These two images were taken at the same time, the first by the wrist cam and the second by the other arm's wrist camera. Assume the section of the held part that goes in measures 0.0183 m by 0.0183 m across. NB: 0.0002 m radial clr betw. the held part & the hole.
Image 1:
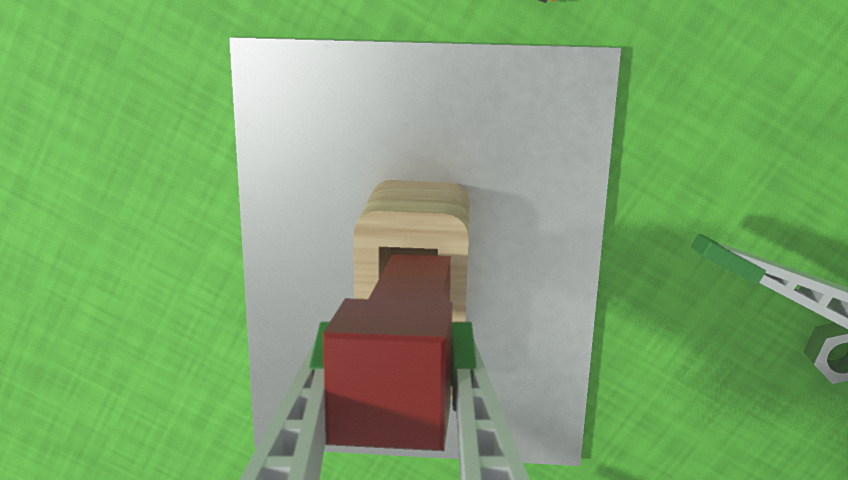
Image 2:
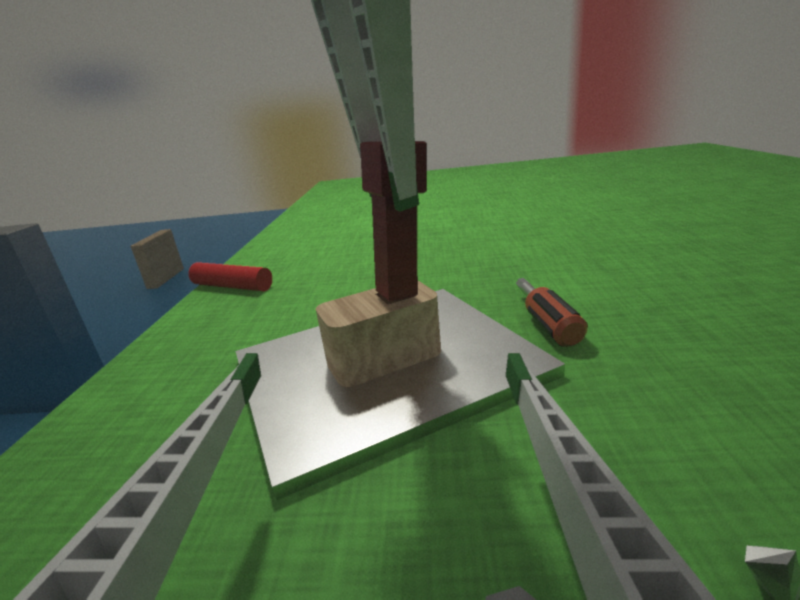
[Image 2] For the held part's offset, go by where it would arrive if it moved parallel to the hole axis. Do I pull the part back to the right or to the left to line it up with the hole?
left
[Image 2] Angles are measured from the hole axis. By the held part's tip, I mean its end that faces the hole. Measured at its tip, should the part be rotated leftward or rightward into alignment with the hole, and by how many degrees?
Rightward, 5°
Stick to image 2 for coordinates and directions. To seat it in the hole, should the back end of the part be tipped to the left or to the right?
left
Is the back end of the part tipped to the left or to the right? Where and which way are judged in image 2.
right
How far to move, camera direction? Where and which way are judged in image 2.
5 mm away from the camera.
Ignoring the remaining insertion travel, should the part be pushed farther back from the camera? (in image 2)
Yes.
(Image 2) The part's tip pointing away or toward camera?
toward
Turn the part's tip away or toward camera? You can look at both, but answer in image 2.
away
